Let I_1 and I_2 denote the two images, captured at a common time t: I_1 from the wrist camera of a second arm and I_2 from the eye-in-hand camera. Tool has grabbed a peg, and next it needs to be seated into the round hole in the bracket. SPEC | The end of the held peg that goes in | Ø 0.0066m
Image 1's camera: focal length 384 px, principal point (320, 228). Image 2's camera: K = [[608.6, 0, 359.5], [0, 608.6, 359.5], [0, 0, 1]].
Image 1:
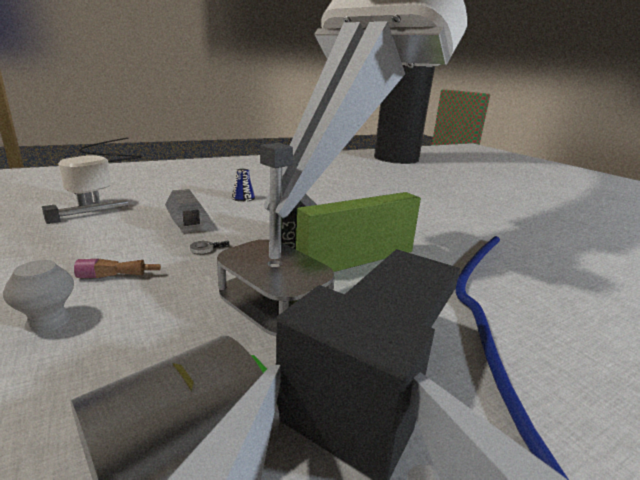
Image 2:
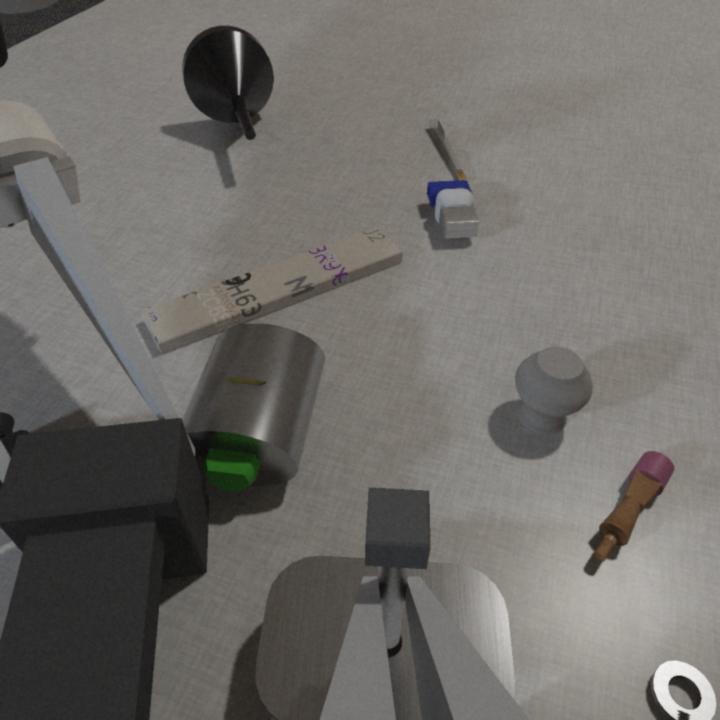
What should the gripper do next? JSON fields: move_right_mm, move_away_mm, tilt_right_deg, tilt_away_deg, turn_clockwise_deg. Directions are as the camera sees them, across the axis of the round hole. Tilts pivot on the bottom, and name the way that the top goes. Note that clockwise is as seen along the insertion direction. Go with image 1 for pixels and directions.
{"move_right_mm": -0.1, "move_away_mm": -0.1, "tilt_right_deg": 0, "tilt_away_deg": 0, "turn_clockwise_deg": 0}
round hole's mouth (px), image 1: (274, 263)
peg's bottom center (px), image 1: (274, 256)
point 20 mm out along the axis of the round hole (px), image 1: (275, 231)
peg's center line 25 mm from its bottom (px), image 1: (275, 215)
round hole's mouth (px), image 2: (386, 641)
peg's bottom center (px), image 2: (387, 635)
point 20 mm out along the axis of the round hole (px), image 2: (389, 612)
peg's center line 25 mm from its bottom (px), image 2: (391, 597)
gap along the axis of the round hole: 4 mm
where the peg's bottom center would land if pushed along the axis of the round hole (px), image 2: (386, 641)
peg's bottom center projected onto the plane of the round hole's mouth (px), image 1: (274, 263)
